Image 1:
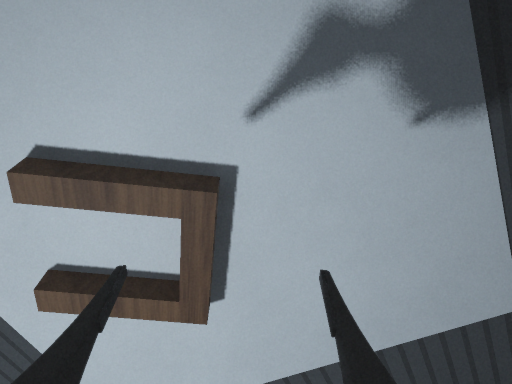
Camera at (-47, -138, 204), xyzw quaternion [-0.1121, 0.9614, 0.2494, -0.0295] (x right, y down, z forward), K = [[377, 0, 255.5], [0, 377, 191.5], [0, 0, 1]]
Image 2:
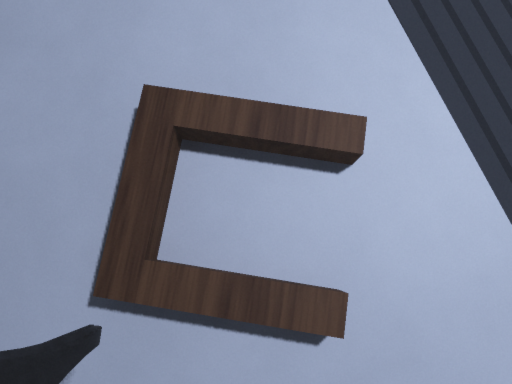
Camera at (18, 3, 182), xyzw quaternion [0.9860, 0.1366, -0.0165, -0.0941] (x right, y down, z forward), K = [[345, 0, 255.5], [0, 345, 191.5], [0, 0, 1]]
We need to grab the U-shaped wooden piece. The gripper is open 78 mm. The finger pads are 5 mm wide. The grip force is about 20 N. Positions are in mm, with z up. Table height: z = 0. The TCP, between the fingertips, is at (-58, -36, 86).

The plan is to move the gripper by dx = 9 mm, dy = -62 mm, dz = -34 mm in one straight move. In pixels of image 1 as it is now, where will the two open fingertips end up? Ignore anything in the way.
(140, 93) and (334, 98)

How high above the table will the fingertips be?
52 mm

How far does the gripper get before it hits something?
All the way
